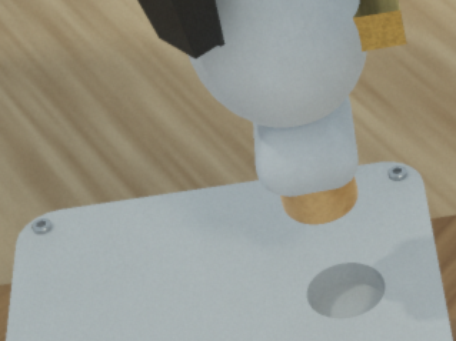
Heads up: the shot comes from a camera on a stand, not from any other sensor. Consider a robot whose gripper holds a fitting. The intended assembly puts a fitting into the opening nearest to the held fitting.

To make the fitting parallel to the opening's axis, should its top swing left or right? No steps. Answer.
Right
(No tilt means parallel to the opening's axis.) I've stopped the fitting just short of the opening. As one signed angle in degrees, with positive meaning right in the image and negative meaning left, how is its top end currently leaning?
-2°
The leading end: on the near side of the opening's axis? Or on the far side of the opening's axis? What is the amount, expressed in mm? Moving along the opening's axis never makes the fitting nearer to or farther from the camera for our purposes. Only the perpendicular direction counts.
4.6 mm to the far side
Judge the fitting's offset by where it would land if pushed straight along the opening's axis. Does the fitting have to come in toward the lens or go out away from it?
in
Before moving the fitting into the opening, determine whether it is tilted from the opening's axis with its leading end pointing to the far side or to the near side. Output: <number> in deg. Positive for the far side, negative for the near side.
-2
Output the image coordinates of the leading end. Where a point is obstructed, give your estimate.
(321, 200)
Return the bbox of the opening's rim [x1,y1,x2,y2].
[306, 262, 385, 318]
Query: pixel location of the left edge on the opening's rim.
(306, 298)
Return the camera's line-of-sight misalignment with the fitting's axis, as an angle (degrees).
51
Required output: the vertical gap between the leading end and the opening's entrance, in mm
22.0
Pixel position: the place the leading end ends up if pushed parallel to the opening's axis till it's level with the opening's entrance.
(337, 276)
